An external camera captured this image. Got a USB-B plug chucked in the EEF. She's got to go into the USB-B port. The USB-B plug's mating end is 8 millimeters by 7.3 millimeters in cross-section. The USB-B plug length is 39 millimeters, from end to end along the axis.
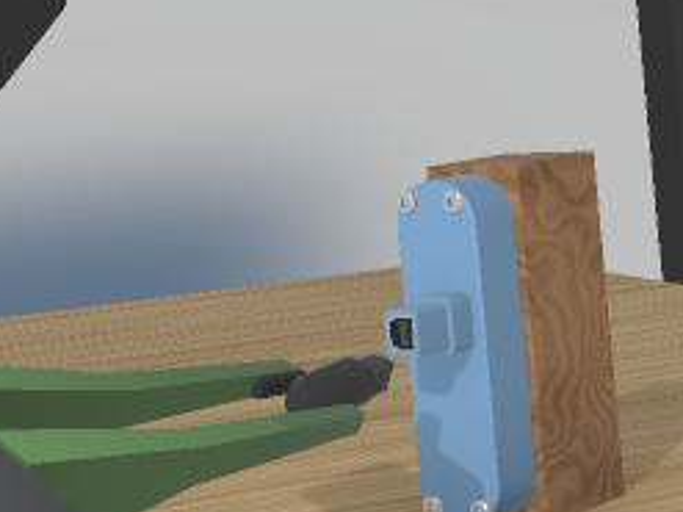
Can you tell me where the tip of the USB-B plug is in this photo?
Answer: (379, 370)
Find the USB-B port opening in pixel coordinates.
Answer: (401, 333)
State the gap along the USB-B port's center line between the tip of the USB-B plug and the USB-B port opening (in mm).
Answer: 11
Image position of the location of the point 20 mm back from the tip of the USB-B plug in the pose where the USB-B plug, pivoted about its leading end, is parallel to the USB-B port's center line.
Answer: (330, 384)
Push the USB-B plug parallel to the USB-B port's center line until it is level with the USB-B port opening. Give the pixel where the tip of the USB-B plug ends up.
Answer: (404, 363)
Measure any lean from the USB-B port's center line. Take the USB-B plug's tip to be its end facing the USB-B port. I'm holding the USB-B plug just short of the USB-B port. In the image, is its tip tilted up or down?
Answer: Up
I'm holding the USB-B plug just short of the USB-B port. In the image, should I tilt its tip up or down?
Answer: Down
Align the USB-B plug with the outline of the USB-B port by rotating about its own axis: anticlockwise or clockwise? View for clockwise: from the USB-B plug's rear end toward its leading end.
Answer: Anticlockwise
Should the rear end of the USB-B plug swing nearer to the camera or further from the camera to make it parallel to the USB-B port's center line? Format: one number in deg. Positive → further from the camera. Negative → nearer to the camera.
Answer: 7
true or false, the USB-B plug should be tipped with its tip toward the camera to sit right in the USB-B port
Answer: true
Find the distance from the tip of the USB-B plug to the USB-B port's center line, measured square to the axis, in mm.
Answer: 8
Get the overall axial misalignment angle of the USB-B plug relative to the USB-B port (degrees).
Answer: 8
